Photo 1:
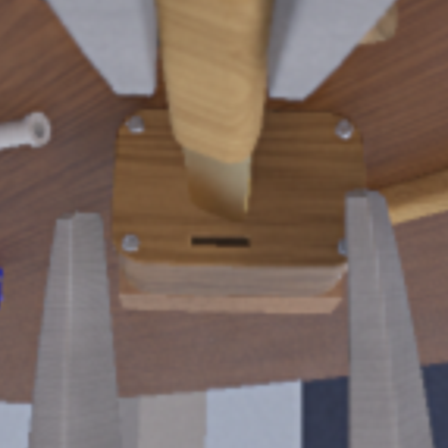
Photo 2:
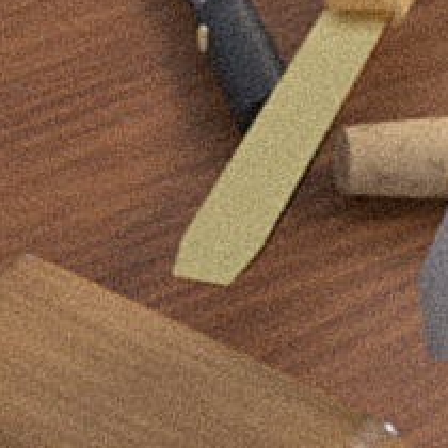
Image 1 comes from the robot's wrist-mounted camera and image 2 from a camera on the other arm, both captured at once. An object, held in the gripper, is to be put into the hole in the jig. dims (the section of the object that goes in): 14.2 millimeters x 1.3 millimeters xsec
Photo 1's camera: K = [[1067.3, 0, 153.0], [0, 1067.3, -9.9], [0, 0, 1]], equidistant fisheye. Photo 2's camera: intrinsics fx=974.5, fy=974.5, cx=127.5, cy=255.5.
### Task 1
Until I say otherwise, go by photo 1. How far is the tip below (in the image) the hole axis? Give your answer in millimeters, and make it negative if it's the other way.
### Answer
-3.4
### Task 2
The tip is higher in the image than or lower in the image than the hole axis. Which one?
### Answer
higher
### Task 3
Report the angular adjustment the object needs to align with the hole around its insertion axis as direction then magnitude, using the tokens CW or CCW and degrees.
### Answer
CCW 21
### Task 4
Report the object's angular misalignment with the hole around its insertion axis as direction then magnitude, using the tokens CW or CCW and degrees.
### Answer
CW 21
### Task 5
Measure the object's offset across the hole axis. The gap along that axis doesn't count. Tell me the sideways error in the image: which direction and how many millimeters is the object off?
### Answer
Left, 1.0 mm
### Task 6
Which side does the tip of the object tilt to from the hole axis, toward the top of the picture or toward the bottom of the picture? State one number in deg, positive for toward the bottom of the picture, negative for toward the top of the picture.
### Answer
-1
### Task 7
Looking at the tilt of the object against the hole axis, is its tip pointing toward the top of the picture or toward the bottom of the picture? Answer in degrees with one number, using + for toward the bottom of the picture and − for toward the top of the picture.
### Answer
-1
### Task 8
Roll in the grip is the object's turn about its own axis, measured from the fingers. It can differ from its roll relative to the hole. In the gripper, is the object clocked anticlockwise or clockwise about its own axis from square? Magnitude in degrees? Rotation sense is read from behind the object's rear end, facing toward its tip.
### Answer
clockwise, 21 degrees
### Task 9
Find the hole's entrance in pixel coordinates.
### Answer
[220, 240]
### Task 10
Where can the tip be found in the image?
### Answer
[217, 214]
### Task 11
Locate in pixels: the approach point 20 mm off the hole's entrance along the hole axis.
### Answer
[223, 222]
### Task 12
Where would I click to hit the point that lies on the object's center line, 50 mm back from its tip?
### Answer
[217, 161]
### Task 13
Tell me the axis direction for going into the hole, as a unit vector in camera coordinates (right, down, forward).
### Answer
[0.03, 0.44, 0.90]
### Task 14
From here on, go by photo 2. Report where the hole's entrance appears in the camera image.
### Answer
[164, 340]
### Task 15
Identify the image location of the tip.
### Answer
[200, 281]
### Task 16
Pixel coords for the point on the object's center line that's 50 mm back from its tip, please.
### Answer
[317, 82]
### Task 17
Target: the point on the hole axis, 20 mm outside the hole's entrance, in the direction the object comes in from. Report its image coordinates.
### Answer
[224, 246]
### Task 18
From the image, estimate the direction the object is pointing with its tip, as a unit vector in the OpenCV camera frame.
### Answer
[-0.47, 0.72, -0.52]
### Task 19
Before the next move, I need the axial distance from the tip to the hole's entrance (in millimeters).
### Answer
14.4 mm
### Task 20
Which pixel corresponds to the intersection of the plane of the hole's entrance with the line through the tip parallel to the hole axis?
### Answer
[156, 349]
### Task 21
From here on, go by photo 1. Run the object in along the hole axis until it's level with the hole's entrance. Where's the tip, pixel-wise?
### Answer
[216, 227]
